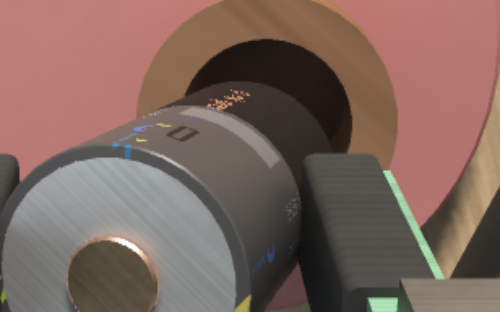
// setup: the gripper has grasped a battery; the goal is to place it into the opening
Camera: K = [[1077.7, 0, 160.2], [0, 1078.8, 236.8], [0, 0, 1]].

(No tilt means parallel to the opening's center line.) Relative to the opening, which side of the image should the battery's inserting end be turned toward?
Left

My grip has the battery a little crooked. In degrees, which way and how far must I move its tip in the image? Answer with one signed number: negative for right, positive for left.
10°

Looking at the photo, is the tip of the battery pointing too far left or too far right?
It's pointing too far right.

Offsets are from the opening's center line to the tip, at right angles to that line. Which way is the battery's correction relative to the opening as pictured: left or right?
Right

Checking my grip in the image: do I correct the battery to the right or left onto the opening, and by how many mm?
Right, 2.0 mm

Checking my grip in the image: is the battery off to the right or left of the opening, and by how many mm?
Left, 2.0 mm

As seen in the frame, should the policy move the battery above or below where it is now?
Above
